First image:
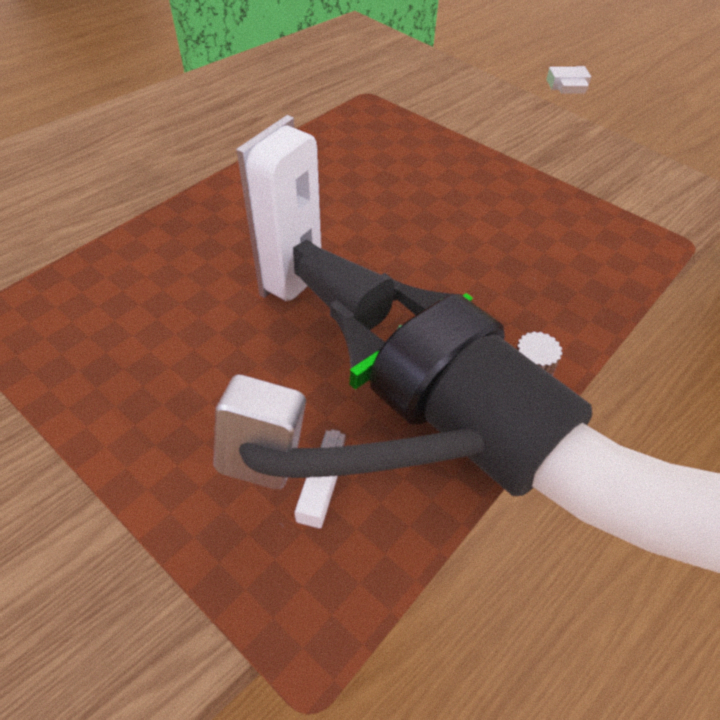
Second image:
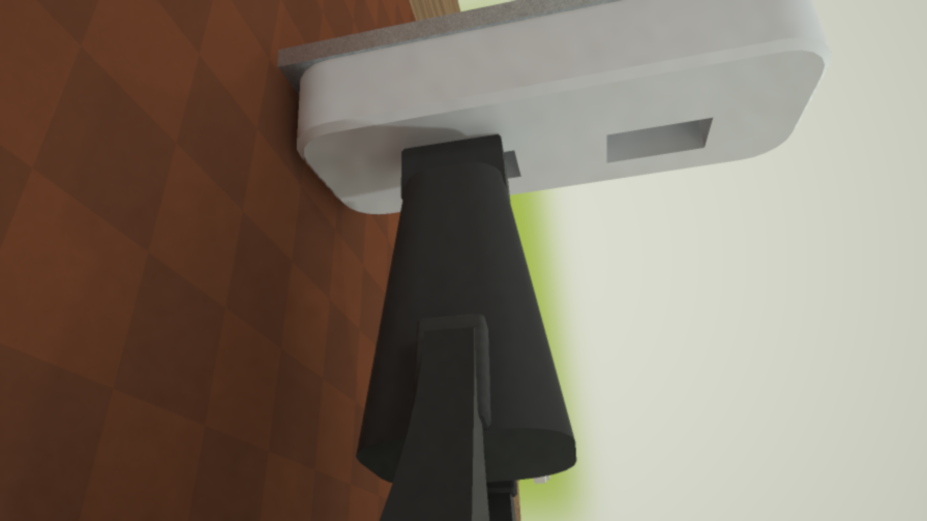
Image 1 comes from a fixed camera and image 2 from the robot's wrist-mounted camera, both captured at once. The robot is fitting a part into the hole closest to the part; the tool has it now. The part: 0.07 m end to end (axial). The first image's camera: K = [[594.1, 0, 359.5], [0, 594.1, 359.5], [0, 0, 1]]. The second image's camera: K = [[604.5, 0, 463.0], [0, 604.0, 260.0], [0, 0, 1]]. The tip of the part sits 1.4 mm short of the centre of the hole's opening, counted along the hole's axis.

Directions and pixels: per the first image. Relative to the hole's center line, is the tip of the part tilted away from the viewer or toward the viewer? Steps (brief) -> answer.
If it were straight, the part would be seen about 60° from end-on
It's seen about 53° from end-on
Its rear end leans 60 - 53 = 7° toward the viewer, so its tip points away from the viewer
Answer: away

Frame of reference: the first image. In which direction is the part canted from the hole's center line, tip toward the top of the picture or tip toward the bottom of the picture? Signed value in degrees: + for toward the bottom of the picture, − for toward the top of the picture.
-6

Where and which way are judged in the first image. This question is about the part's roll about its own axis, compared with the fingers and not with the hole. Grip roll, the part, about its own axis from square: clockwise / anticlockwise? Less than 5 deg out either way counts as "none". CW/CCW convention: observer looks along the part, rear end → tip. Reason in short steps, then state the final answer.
Across its tip, its midline runs from (293, 260) to (306, 252)
Square in the fingers, that would run from (293, 260) to (306, 252)
So it's rolled about 0°
Answer: none

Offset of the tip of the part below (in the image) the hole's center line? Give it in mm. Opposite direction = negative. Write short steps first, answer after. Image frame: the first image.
Tip at (300, 256), hole at (306, 245)
Gap along the axis ≈ 1.4 mm
Pushed straight in, it lands at (298, 255)
Its miss has a component of 12.3 px toward the bottom of the picture
Scale that way ≈ 1.47 px/mm
Offset = 12.3 / 1.47 = 8.4 mm
Answer: 8.4

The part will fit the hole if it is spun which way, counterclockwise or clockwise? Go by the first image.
counterclockwise

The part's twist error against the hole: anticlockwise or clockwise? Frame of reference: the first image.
The twist error is clockwise.

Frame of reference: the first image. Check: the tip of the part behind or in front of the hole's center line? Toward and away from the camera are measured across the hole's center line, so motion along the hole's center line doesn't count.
in front

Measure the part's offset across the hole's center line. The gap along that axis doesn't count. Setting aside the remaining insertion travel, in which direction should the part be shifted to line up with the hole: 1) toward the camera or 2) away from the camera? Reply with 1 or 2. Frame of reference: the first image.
2
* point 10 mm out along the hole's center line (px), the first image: (318, 251)
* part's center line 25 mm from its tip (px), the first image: (325, 273)
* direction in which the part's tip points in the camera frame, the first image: [-0.71, -0.54, 0.45]
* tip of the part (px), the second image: (455, 158)
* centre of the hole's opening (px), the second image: (471, 171)
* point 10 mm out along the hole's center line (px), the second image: (474, 206)
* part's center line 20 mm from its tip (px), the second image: (459, 227)
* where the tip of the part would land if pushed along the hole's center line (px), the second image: (455, 153)
